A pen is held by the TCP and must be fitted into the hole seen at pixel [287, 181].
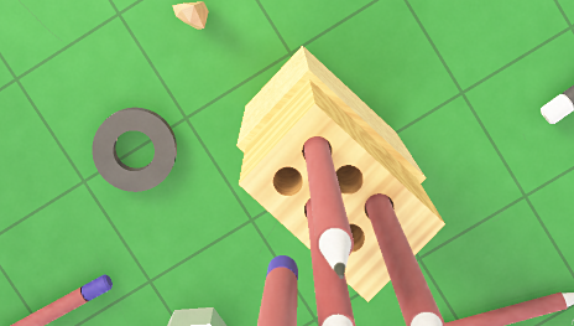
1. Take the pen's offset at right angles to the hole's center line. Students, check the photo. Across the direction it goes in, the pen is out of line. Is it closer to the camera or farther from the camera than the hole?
Farther
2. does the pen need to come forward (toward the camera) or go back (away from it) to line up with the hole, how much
forward, 11 mm
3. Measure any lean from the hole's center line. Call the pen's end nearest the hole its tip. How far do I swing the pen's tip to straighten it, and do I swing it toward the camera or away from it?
10°, toward the camera
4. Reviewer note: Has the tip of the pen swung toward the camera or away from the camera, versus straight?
The tip has swung 10° away from the camera.
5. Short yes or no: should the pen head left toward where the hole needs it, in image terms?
No
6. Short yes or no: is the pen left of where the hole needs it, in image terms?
Yes
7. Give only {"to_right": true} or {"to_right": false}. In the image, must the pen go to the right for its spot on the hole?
{"to_right": true}
